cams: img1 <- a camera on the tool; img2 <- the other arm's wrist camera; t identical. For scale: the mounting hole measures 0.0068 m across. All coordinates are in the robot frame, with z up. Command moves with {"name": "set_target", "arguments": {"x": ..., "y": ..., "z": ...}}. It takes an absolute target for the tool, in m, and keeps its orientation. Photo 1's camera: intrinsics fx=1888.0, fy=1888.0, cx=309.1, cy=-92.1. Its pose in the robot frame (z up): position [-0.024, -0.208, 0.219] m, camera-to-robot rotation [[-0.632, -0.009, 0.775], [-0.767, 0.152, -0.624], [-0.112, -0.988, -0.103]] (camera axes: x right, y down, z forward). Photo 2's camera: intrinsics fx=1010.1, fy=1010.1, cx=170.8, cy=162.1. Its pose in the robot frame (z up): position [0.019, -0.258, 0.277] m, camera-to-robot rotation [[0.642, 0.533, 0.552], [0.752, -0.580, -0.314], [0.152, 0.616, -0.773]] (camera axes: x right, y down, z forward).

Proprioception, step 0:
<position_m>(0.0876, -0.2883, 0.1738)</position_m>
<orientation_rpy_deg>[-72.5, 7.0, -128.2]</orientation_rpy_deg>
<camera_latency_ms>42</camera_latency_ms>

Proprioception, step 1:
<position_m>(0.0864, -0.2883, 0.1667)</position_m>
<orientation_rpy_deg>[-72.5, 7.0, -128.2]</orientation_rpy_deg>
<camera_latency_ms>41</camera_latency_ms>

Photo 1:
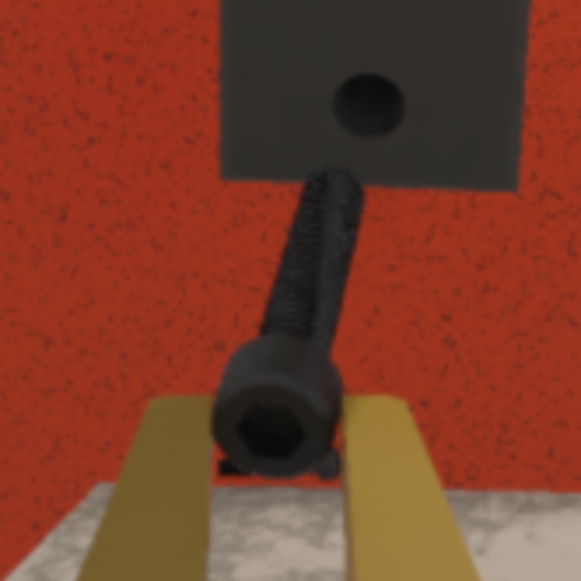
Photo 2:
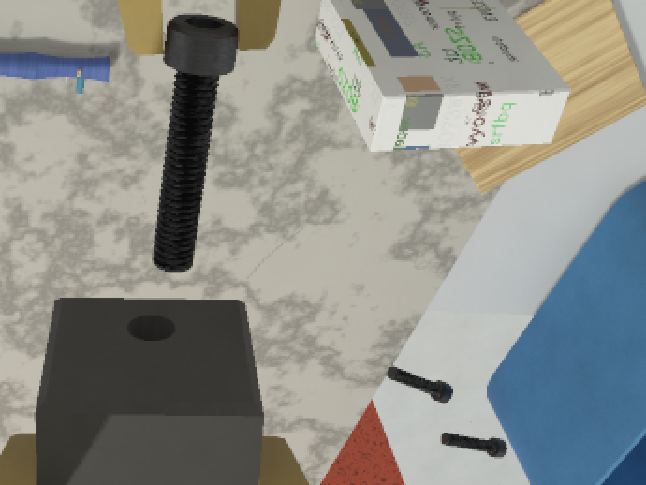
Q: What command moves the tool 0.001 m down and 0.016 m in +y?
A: {"name": "set_target", "arguments": {"x": 0.0864, "y": -0.2723, "z": 0.1657}}
